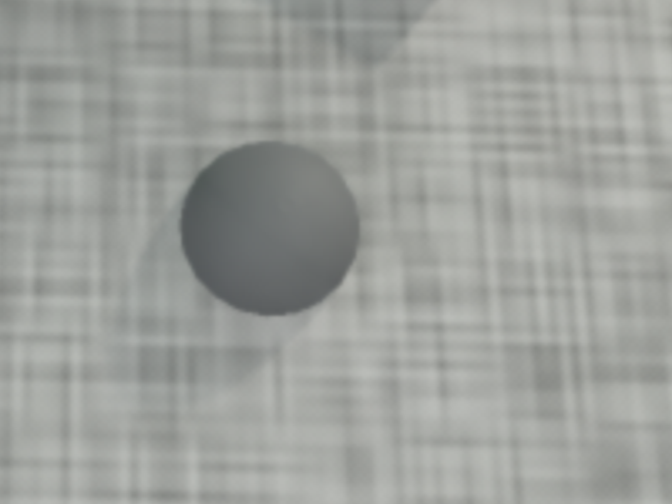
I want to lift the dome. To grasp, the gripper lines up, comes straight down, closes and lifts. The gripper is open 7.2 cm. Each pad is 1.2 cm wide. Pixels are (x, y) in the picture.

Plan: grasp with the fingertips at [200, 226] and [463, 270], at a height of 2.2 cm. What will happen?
It slips out of the fingers as they lift.
